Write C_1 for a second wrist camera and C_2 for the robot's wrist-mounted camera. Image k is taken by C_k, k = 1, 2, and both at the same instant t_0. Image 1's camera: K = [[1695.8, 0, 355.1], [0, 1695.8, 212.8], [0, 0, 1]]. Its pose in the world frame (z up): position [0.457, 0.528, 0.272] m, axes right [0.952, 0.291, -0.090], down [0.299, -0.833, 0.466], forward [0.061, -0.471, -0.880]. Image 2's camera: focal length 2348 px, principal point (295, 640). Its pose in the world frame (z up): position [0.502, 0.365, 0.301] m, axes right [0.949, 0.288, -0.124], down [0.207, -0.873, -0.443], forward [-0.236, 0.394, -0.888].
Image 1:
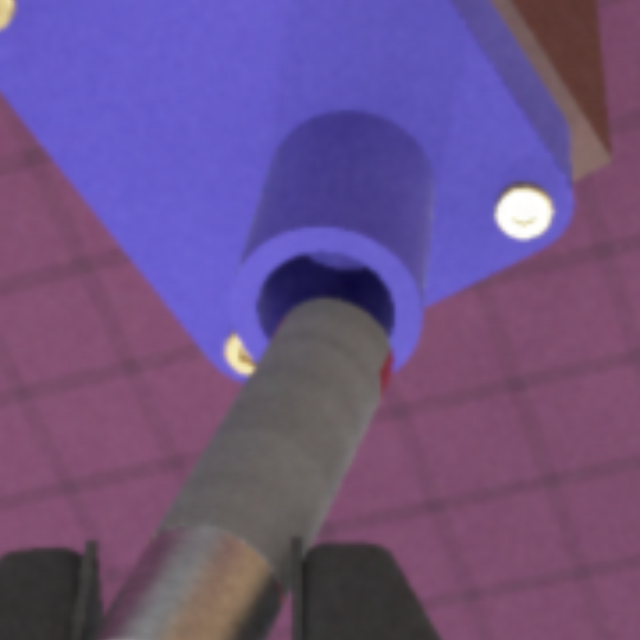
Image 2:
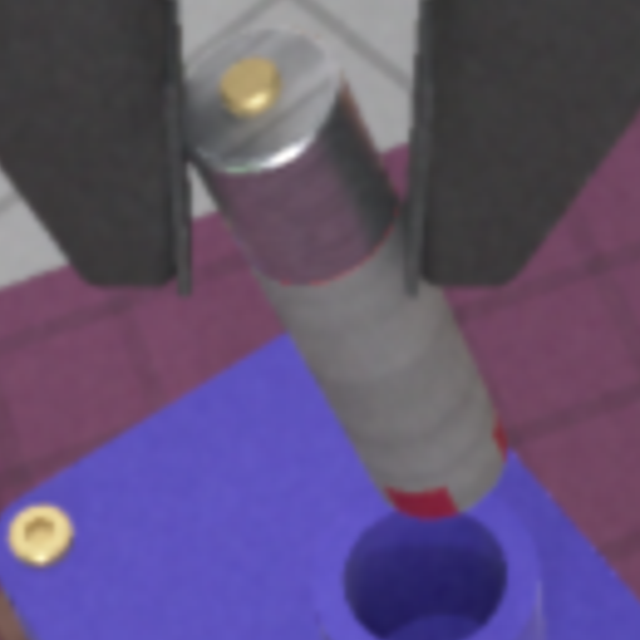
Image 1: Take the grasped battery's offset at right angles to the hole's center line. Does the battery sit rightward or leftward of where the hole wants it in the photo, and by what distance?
Rightward, 1.5 mm
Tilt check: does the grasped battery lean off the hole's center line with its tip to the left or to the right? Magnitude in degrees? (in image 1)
10° right
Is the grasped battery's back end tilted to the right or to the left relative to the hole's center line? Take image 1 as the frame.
Left
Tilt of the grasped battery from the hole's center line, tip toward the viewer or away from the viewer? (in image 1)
Toward
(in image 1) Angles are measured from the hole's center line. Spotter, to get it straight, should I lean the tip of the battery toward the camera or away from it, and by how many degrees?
Away from the camera, 2°
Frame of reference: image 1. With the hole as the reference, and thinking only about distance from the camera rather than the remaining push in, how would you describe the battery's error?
Closer to the camera than the target
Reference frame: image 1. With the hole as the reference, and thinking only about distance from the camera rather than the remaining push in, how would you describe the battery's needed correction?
Further from the camera
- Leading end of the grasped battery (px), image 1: (335, 350)
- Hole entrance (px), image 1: (325, 312)
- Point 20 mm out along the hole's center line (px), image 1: (300, 437)
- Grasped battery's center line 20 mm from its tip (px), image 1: (262, 487)
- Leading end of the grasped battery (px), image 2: (440, 459)
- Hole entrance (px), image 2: (424, 576)
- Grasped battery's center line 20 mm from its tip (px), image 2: (366, 314)
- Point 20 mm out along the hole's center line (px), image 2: (403, 445)
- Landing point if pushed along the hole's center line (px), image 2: (450, 536)
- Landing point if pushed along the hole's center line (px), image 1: (348, 280)
